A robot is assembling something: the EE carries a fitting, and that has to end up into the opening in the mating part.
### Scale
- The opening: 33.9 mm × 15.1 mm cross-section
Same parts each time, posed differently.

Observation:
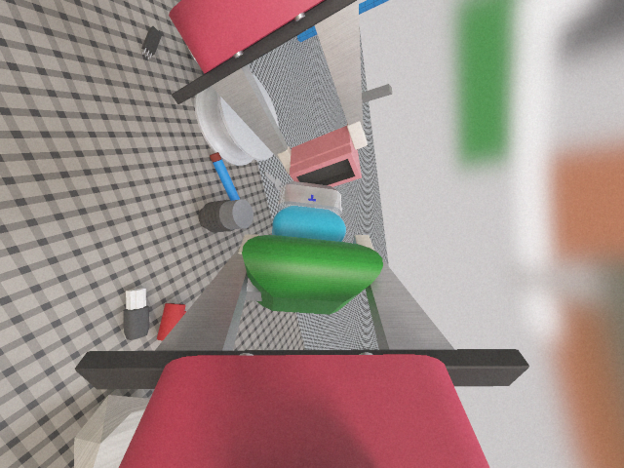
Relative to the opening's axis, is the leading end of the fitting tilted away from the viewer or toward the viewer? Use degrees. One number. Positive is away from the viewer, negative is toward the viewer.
-5

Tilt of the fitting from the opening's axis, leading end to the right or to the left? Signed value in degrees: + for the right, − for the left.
2

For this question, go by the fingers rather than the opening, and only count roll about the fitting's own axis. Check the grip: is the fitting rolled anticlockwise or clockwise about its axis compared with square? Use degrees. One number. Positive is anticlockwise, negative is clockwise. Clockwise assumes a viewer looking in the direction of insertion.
-7

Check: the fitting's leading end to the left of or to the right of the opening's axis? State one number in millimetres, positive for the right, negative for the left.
-9.5

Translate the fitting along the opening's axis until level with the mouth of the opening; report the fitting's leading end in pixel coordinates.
(310, 179)

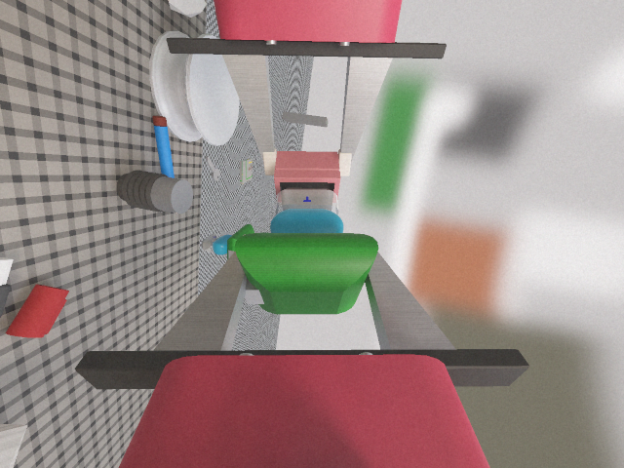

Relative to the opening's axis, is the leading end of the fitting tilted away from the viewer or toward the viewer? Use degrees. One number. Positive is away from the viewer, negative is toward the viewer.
0

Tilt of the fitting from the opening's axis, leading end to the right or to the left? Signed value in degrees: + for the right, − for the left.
0

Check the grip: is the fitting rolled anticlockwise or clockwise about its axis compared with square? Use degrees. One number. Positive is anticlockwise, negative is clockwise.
0

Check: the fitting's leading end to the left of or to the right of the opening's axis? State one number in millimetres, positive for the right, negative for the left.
0.0

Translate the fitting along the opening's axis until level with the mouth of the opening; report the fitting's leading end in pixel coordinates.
(307, 191)

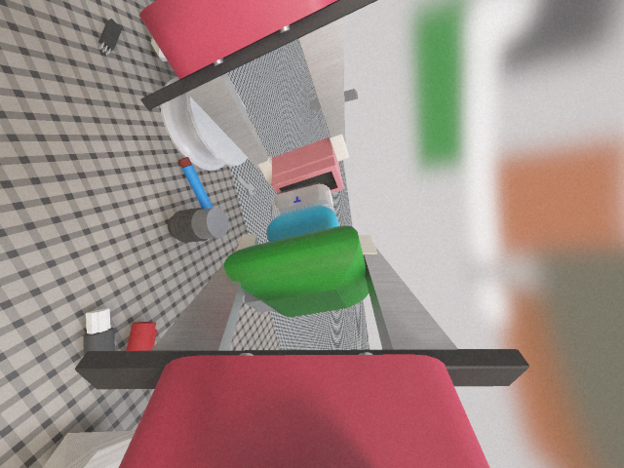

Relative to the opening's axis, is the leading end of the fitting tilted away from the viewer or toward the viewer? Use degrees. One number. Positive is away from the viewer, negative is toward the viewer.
0

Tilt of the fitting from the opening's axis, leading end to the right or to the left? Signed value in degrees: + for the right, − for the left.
0

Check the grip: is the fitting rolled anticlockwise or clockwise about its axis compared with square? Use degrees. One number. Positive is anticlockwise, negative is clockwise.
17

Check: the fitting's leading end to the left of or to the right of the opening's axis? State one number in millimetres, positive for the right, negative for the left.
-5.1

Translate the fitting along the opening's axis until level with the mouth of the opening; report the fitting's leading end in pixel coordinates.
(300, 191)

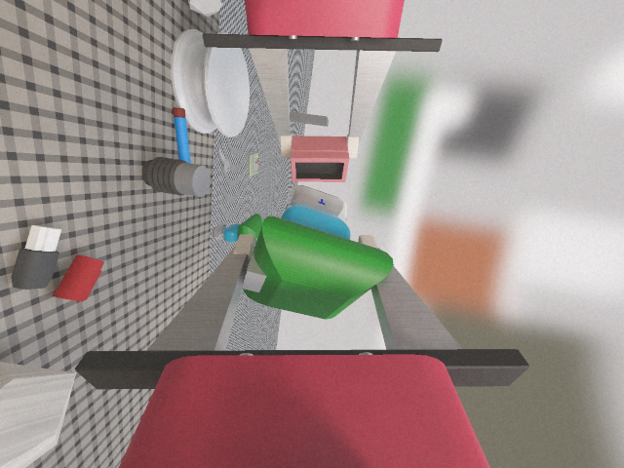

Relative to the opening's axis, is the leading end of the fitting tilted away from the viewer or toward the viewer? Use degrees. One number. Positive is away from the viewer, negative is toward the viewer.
4

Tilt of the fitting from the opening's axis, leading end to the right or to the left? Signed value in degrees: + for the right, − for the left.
5

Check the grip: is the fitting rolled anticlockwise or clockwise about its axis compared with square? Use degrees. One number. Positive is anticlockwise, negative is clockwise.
-19

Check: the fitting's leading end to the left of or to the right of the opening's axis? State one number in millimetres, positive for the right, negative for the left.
-1.7

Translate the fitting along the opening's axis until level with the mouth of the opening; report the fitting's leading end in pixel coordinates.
(316, 167)

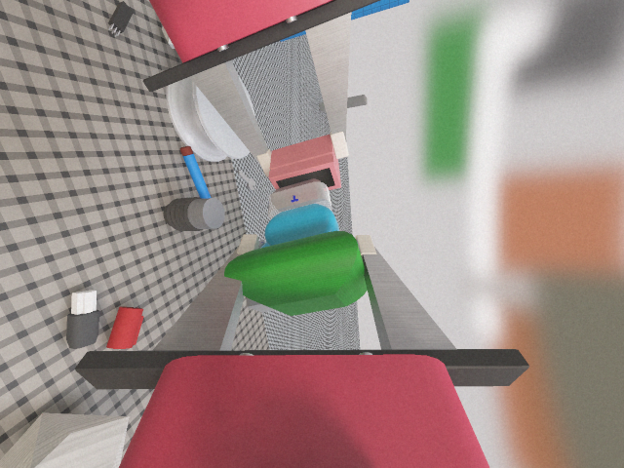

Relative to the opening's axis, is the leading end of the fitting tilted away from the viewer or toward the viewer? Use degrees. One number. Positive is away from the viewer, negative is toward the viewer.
-5

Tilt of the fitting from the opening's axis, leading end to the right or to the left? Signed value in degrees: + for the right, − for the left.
-5

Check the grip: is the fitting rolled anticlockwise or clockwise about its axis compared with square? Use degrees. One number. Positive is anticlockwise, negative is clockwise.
17

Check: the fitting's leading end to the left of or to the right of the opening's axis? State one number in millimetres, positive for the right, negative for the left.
-5.0

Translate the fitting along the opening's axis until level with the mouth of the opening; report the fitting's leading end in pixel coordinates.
(297, 185)

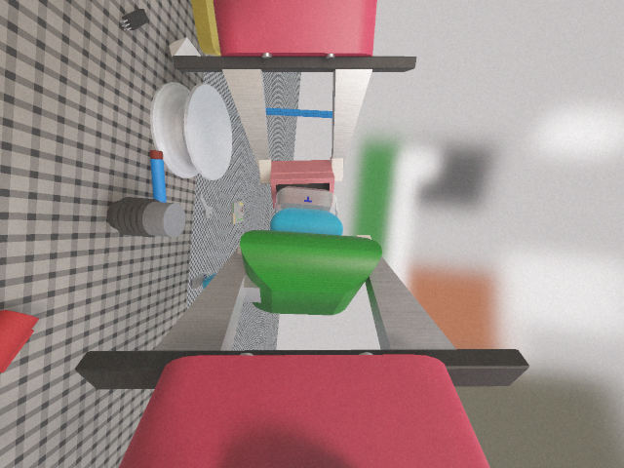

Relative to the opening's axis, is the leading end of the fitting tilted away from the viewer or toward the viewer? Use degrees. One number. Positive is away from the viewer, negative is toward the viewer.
-12

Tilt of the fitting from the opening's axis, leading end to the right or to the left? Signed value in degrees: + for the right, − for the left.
5

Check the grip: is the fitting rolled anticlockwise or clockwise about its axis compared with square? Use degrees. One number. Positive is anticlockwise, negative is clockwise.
-6

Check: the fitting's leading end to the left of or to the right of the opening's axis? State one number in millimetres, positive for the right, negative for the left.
2.2

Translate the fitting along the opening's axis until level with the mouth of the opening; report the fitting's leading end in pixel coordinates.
(306, 190)
